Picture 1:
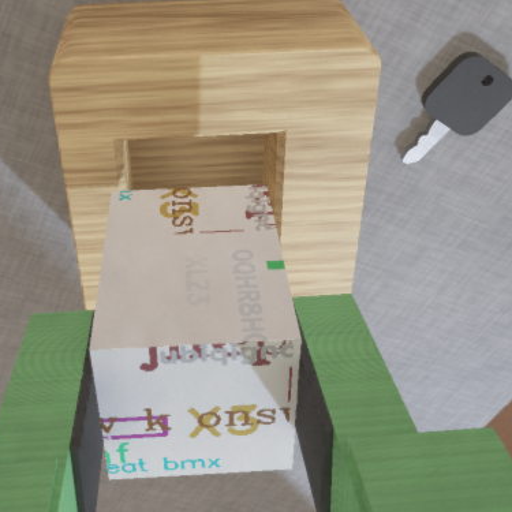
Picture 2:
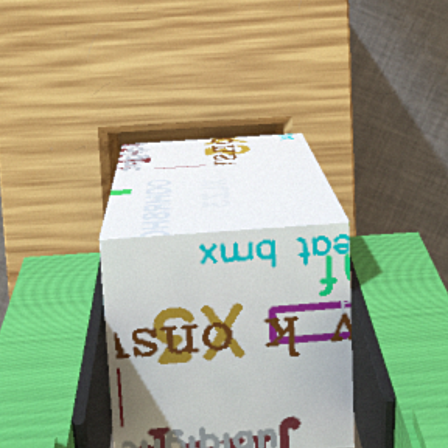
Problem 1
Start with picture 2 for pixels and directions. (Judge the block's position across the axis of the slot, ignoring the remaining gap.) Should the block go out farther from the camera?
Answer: Yes

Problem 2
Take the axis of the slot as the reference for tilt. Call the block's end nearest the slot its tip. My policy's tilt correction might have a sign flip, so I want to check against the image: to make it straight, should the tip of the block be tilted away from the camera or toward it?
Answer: The tip should be tilted away from the camera.

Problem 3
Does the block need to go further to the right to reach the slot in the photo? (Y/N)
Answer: N

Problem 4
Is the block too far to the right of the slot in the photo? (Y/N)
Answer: Y
